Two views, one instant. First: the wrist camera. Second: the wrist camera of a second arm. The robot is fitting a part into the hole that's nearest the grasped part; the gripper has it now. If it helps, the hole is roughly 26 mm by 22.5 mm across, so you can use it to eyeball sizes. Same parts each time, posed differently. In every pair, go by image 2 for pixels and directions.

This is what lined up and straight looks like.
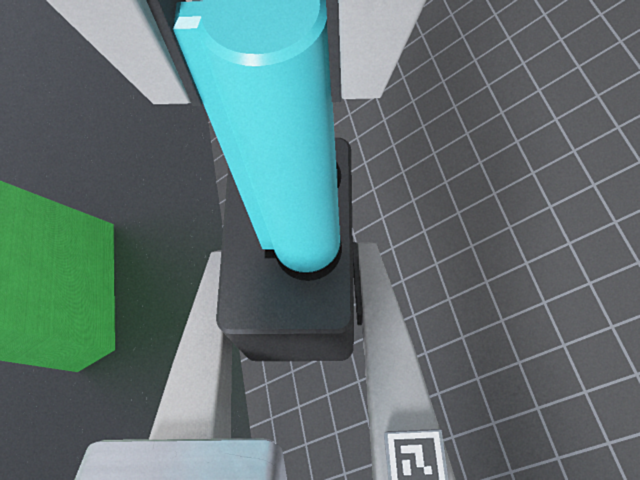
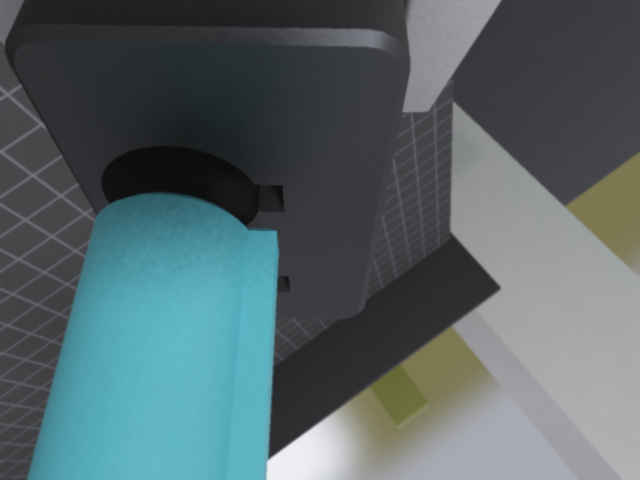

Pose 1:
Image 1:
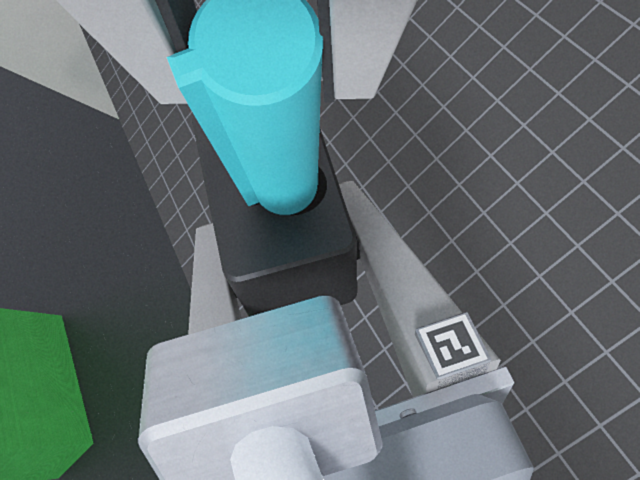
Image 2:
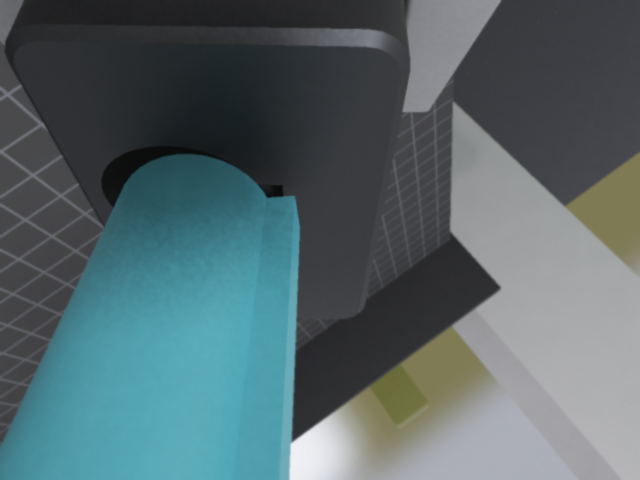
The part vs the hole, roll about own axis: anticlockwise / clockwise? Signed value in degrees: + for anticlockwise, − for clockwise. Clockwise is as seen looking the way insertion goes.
7
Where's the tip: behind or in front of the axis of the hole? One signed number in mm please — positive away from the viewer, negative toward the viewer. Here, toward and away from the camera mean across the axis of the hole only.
-1
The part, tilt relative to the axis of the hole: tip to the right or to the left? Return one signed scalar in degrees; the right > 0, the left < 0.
5
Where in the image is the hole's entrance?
(182, 197)
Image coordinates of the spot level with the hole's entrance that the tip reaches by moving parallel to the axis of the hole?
(201, 197)

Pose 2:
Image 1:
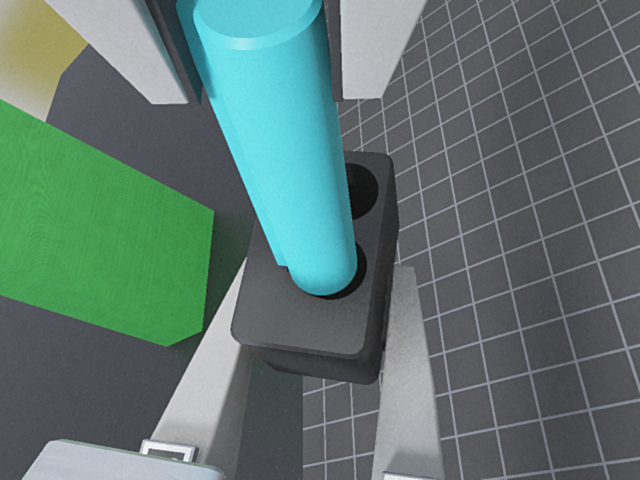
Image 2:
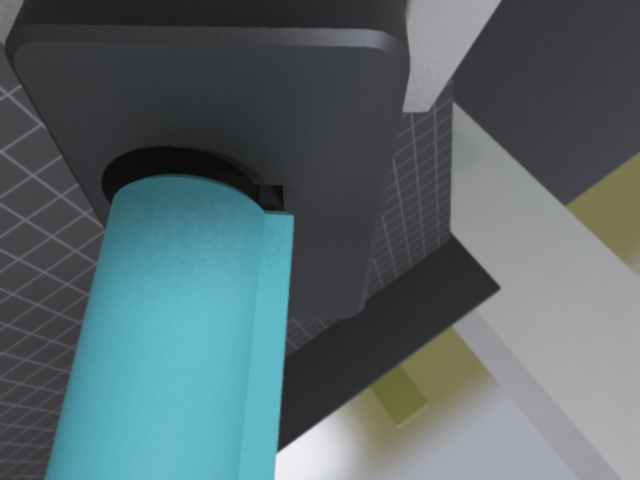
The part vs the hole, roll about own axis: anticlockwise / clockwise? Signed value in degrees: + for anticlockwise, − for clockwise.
-2
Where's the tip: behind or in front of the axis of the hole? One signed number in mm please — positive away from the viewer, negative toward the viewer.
-2
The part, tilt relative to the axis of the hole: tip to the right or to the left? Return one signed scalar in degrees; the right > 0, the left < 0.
1
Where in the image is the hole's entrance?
(182, 197)
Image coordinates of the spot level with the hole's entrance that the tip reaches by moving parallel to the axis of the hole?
(196, 193)
